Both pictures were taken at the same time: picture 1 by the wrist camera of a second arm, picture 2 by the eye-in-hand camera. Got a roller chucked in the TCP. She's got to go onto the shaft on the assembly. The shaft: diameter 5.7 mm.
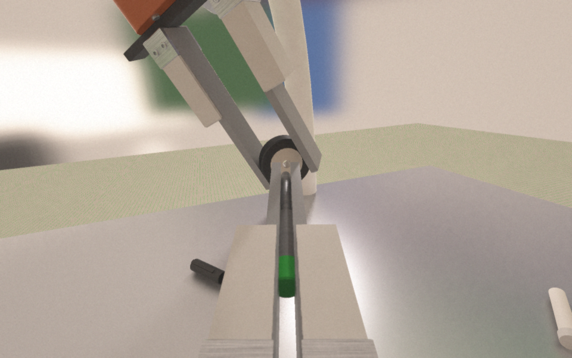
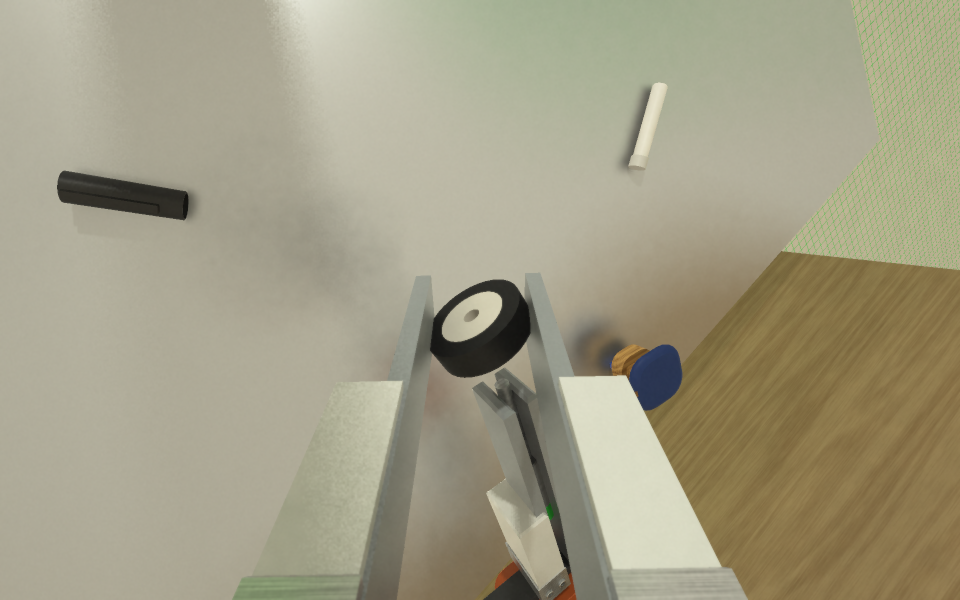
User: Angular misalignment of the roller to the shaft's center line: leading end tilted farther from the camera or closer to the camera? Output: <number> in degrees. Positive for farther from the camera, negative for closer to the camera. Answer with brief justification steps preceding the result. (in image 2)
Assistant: If it were straight, the roller would be seen about 55° from end-on
It's seen about 55° from end-on
Its rear end leans 55 - 55 = 0°
=> 0

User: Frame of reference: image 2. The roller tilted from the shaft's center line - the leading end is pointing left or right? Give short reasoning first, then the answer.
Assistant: Leading end at x=487, y=337
10 mm back along its center line: x=473, y=318
If it were straight, that would be at x=479, y=315
The difference has a component of 7.1 px left
At about 2.85 px/mm, that's 7.1 / 2.85 = 2.5 mm
Its rear end leans asin(2.5 / 10) = 14° that way, so its leading end points right
=> right

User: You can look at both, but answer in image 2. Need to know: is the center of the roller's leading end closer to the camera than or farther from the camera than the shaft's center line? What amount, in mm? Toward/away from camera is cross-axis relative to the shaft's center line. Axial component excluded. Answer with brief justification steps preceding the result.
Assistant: Image 2: leading end at x=487, y=337, shaft at x=500, y=381
Image 1: leading end at x=286, y=164, shaft at x=285, y=174
Let g be the gap along the axis, d the offset away from image 2's camera, and s the offset to the right in image 2
s ≈ 0.1 mm
In image 2 it looks 16.3 mm out along the axis: 0.75 g + 0.66 d = 16.3
In image 1 it looks 7.4 mm out along the axis: 0.46 g - 0.83 d + 0.32 s = 7.4
Solving: g = 19.9 mm, d = 2.1 mm
=> farther, 2.1 mm
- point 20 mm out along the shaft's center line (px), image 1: x=285, y=161
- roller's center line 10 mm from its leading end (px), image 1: x=283, y=159
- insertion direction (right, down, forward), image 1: [0.00, 0.48, -0.88]
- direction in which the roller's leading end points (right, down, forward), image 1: [0.23, 0.40, -0.89]
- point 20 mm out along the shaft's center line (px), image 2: x=487, y=340
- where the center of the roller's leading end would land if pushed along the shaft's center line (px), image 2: x=500, y=377
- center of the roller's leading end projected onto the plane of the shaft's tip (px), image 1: x=287, y=177

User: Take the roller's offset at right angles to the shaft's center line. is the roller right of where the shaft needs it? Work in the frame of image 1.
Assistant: yes
